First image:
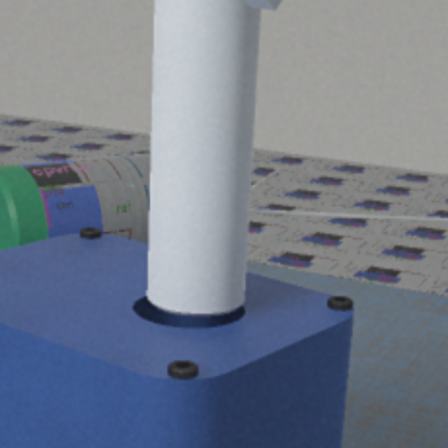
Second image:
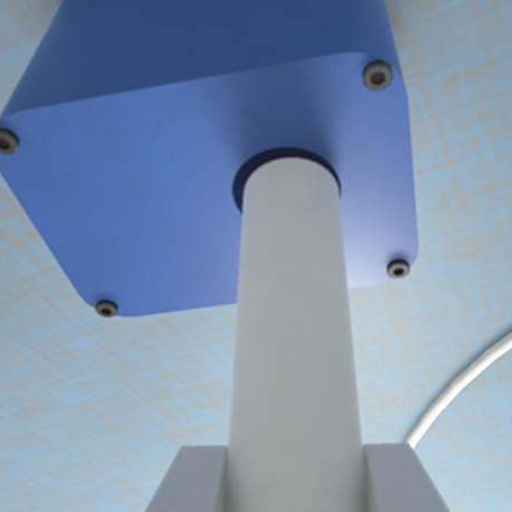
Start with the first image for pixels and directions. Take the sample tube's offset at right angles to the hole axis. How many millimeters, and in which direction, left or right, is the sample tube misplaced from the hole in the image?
1 mm, right
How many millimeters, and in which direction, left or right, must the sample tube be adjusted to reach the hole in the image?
1 mm, left
